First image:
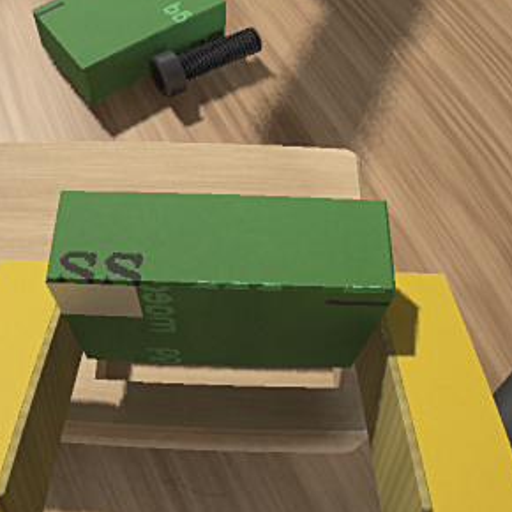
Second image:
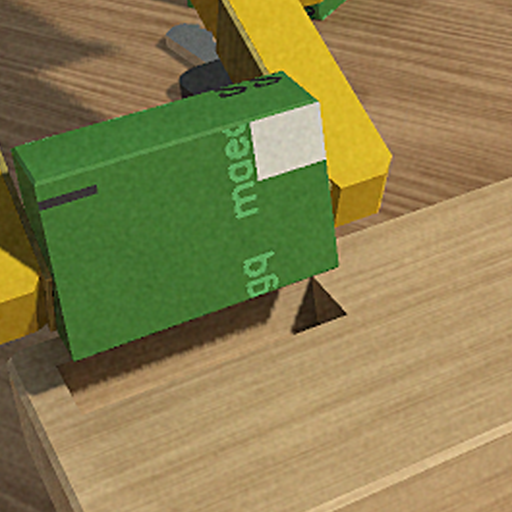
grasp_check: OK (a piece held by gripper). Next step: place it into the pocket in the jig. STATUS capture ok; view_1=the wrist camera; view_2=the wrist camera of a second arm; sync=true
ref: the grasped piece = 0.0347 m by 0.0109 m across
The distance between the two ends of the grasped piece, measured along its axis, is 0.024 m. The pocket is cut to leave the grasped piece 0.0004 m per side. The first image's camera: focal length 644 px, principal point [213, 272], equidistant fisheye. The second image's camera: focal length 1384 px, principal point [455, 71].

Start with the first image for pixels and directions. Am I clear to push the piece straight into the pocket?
Yes. It's lined up and straight, so guide it straight in.
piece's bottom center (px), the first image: [220, 327]
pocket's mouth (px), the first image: [220, 346]
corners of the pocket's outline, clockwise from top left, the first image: [102, 304], [340, 312], [343, 387], [94, 379]
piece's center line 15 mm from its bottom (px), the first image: [221, 278]
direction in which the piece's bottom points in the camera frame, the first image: [0.00, 0.44, 0.90]
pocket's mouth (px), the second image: [204, 339]
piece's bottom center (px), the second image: [197, 294]
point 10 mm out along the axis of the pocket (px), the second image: [192, 274]
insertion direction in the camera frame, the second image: [0.07, 0.90, 0.42]
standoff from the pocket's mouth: 7.1 mm
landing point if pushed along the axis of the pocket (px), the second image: [205, 340]
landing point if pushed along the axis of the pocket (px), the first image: [219, 345]

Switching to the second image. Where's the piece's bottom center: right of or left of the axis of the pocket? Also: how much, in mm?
0.1 mm right

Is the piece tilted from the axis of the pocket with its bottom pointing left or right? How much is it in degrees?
0°
